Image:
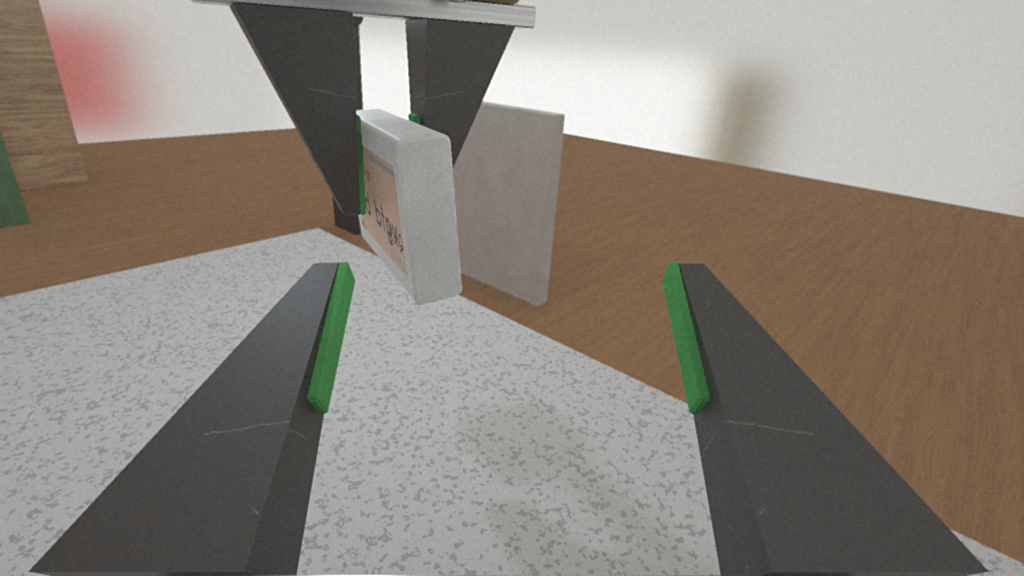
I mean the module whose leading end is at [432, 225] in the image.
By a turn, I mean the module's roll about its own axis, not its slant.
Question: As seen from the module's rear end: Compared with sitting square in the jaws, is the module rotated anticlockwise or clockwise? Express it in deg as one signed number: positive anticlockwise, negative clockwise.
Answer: -5
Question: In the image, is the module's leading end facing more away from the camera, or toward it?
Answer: toward
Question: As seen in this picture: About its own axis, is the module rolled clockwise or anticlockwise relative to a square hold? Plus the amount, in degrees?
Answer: 5° anticlockwise
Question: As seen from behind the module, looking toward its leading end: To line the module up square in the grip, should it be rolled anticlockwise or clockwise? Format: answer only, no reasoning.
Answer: anticlockwise
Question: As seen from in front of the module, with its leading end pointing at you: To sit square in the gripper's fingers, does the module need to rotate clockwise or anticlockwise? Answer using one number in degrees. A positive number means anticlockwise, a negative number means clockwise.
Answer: -5
